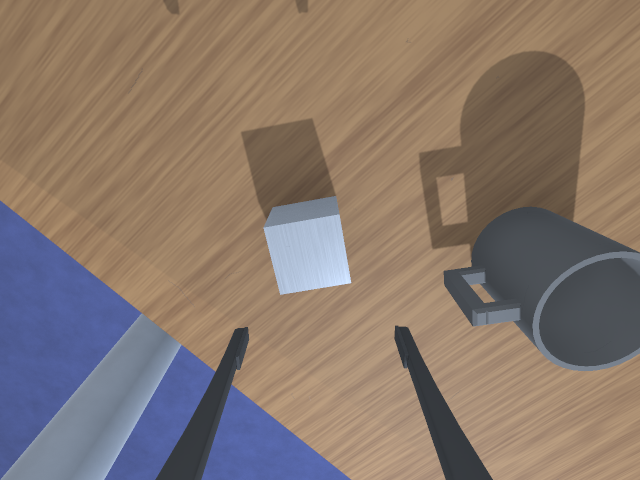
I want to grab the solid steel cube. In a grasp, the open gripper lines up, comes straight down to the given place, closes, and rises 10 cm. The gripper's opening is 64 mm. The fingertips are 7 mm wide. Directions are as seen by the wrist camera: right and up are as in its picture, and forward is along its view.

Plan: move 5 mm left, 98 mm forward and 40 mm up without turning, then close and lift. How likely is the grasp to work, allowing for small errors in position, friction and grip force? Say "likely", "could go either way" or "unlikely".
likely
